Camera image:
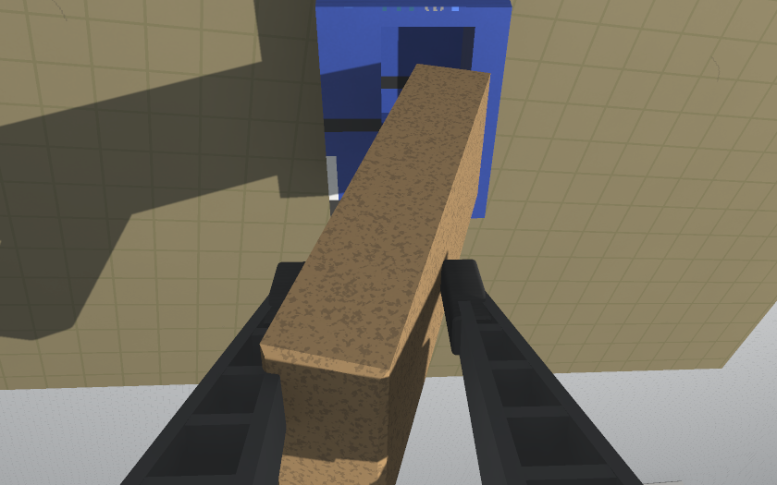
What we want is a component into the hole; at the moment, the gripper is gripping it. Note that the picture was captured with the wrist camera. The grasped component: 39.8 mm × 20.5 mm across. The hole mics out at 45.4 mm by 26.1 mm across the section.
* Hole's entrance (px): (425, 95)
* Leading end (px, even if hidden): (449, 130)
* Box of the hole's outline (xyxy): [381, 26, 475, 155]
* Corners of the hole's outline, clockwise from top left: (381, 26), (475, 26), (463, 155), (381, 155)
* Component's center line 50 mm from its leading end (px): (410, 229)
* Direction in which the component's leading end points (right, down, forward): [0.23, -0.55, 0.80]
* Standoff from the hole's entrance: 11 mm
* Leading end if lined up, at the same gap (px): (427, 117)
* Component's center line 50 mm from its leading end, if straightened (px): (466, 255)
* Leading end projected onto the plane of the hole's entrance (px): (446, 108)
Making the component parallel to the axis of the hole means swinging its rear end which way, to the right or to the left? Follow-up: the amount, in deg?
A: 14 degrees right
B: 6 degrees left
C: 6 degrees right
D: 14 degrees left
A
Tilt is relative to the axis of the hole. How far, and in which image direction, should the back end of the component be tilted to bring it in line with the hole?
14° to the right
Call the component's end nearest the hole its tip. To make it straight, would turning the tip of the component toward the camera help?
Yes
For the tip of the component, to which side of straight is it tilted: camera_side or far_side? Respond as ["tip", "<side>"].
["tip", "far_side"]
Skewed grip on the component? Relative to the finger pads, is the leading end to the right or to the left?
Right
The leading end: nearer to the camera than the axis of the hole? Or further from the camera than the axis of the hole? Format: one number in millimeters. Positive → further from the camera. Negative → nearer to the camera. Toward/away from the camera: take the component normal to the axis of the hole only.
6
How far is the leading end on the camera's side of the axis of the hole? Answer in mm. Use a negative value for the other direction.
-6
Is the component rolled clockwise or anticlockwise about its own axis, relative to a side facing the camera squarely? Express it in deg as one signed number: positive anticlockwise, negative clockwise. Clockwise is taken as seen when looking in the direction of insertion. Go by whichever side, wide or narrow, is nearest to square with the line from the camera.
15
